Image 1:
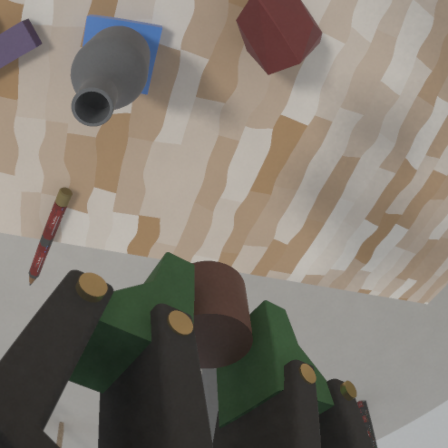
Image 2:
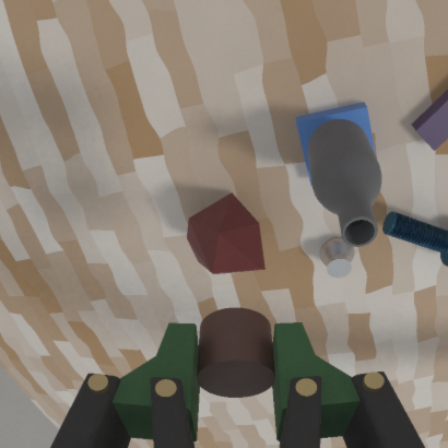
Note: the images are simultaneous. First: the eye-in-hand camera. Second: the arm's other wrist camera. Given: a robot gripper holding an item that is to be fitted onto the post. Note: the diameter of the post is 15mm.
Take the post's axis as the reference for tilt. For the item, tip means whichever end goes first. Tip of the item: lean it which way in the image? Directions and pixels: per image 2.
Right

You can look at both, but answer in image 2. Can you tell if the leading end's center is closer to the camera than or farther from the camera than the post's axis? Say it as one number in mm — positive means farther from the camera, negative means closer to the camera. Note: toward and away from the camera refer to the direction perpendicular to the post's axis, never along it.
-11.1

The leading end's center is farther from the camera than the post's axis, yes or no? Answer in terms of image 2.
No

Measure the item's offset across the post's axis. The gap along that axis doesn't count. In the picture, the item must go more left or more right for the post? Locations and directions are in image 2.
More right

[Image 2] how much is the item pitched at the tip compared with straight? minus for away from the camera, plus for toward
+5°

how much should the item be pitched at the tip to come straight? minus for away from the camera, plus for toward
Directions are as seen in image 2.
-5°
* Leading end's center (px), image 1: x=206, y=290
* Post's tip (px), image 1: x=92, y=107
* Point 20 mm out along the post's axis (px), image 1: x=81, y=131
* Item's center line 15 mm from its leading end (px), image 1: x=207, y=336
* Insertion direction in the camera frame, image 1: [0.02, -0.72, 0.70]
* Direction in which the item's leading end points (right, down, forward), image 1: [0.09, -0.62, 0.78]
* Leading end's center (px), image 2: x=235, y=328
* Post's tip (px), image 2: x=359, y=232
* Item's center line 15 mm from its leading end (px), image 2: x=236, y=373
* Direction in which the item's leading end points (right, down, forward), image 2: [-0.03, -0.44, 0.90]
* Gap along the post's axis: 59.1 mm
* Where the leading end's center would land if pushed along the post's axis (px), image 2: x=253, y=216
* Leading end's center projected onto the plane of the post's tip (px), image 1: x=191, y=168
